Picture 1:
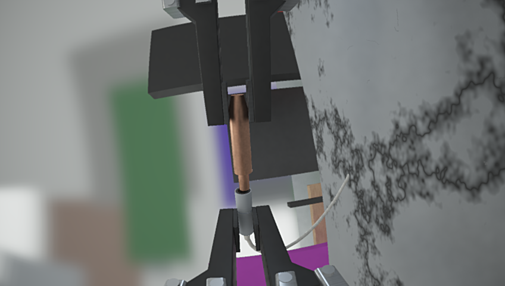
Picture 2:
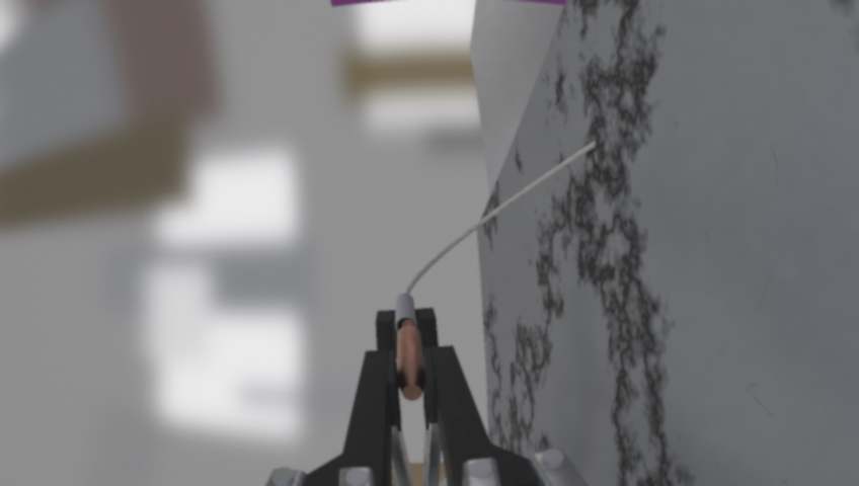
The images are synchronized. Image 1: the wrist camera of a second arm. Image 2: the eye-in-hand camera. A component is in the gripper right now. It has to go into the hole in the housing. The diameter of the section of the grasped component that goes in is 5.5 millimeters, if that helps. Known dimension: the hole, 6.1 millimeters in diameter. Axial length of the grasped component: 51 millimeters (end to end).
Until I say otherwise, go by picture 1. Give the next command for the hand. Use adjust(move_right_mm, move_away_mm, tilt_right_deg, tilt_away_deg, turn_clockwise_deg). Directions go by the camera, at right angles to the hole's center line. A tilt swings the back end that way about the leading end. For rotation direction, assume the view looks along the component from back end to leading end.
adjust(-1.0, -0.7, 0, 0, 0)
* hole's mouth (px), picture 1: [243, 190]
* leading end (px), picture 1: [244, 189]
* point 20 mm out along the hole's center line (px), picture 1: [240, 156]
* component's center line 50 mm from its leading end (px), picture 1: [237, 96]
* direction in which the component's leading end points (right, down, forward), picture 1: [0.07, 0.95, 0.30]
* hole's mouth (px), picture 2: [406, 326]
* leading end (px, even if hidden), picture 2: [408, 324]
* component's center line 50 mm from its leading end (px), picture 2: [412, 391]
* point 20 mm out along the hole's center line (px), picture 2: [407, 348]
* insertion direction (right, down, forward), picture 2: [-0.06, -0.22, 0.97]
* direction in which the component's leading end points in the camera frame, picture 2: [-0.06, -0.22, 0.97]
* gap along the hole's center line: 0.2 mm
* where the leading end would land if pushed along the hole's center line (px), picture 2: [408, 324]
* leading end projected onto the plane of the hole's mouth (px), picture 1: [244, 189]
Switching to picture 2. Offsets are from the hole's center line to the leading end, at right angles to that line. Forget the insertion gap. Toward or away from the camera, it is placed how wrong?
Too much toward the camera
